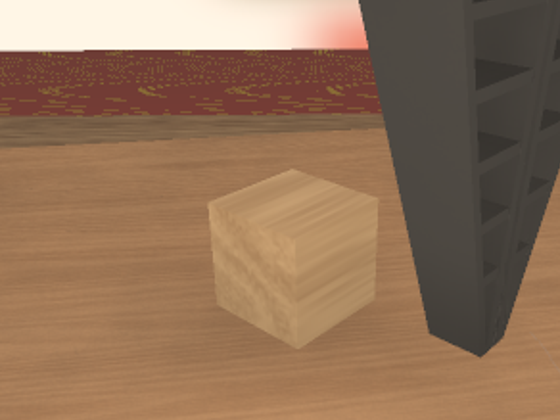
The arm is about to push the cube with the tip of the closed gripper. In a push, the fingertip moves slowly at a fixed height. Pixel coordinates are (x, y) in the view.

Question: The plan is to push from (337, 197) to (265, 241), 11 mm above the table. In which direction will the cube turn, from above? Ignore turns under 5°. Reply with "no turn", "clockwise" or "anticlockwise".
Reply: anticlockwise
